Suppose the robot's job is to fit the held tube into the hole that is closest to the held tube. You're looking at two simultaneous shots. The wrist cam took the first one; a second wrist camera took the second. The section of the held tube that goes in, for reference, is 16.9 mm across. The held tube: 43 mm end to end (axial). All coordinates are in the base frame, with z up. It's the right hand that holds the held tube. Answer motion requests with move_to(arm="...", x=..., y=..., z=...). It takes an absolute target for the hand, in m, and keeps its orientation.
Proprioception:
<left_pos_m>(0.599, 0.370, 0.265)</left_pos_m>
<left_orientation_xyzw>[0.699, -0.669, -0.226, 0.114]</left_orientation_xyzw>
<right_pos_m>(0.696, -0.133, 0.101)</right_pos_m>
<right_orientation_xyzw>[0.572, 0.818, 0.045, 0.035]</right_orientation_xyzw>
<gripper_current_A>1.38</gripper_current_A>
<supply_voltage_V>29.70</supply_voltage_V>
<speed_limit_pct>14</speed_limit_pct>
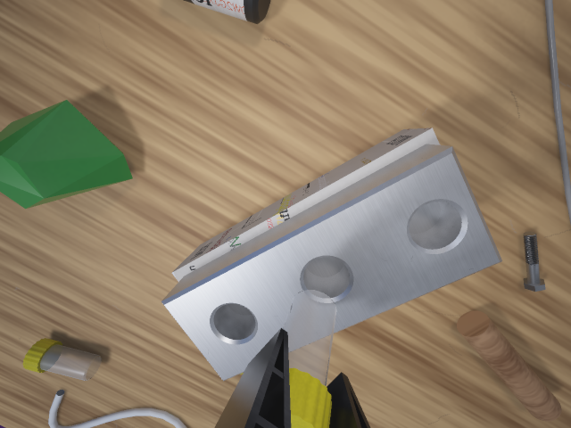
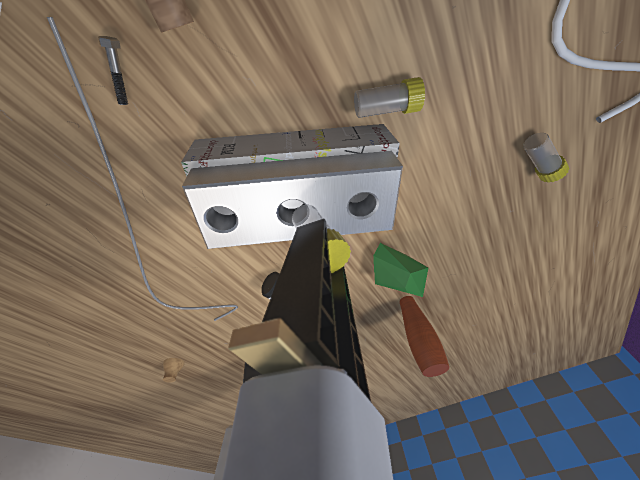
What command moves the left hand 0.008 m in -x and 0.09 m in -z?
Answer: move_to(arm="left", x=0.591, y=0.370, z=0.175)
